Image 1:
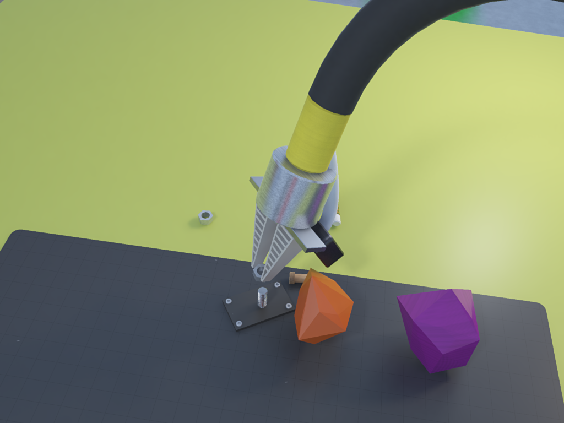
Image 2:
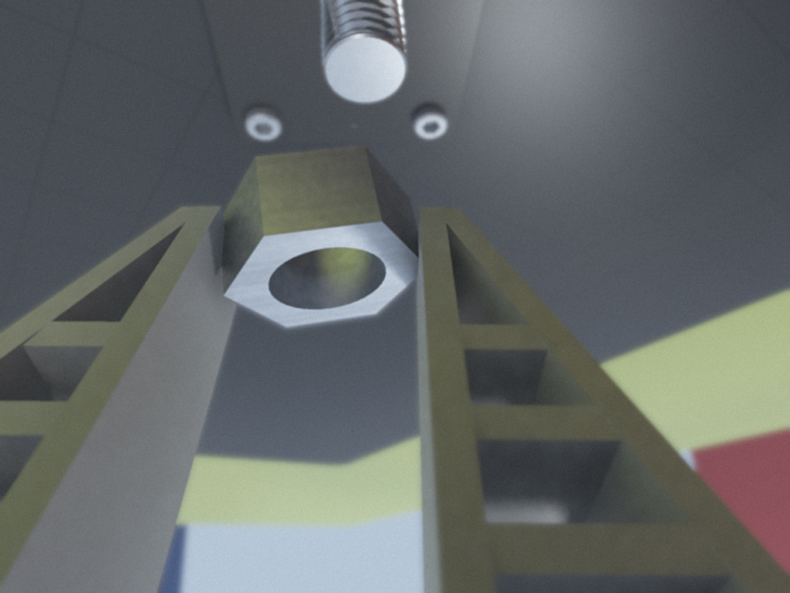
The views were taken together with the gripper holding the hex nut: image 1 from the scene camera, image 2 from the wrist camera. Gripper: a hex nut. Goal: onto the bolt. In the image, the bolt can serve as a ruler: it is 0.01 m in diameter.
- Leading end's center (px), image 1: [261, 275]
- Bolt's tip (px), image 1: [262, 290]
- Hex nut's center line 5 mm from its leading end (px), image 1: [261, 272]
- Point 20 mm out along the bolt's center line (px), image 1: [263, 279]
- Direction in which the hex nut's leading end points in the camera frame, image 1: [-0.11, 0.60, 0.79]
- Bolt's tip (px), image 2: [365, 71]
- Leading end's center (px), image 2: [316, 206]
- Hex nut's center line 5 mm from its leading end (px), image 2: [323, 249]
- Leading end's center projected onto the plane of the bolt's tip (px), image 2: [315, 69]
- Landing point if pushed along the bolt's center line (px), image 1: [260, 286]
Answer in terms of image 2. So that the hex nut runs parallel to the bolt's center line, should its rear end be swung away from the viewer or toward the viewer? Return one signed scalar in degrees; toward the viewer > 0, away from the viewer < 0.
-1
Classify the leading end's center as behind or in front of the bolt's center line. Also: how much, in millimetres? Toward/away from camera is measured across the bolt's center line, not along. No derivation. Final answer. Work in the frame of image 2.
In front, 0.4 mm
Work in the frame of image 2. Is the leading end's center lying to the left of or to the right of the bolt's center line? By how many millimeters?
Left, 5.7 mm
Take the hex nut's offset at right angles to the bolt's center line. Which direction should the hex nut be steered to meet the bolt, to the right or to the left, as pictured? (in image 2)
It should be steered to the right.
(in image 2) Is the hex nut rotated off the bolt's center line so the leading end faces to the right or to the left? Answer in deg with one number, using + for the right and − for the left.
-7
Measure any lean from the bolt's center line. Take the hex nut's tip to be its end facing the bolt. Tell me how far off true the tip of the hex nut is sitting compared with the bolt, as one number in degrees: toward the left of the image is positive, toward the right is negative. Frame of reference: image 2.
7°
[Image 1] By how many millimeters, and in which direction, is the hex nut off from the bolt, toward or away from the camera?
5.4 mm away from the camera
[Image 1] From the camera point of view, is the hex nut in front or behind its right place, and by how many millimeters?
Behind, 5.4 mm
